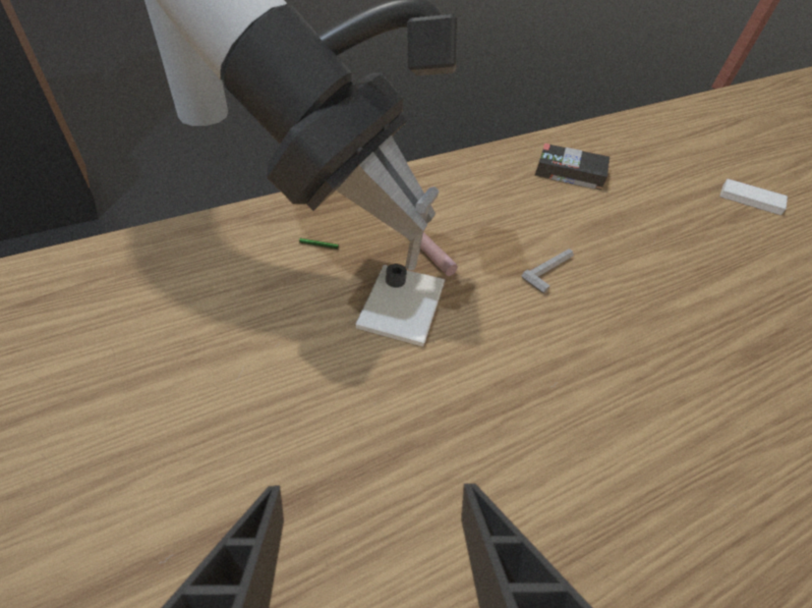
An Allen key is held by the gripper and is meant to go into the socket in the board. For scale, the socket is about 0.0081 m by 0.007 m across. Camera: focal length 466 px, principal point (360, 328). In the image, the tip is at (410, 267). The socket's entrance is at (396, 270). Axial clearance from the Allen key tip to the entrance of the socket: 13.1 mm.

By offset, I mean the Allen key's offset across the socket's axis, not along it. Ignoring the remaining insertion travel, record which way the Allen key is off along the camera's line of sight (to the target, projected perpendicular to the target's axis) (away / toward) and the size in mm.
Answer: Toward, 10.1 mm
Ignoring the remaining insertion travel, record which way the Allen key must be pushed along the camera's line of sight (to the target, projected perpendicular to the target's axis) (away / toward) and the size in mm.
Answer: Away, 10.1 mm
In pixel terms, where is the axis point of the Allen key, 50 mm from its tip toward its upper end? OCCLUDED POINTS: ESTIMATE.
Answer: (423, 203)
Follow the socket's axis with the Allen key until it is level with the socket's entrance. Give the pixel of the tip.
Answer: (408, 281)
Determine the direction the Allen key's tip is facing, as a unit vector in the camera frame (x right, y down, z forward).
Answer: [-0.08, 0.66, 0.75]
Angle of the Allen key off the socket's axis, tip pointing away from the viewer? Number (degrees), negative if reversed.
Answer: -1
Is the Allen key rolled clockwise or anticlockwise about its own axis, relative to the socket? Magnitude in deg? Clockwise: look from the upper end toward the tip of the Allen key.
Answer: Hard to tell from this view: somewhere between 29° clockwise and 4° anticlockwise. I'd look again from closer, or from another side.
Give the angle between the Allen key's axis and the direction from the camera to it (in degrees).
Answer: 50°
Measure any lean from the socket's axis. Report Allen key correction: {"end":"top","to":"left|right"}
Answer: {"end":"top","to":"left"}
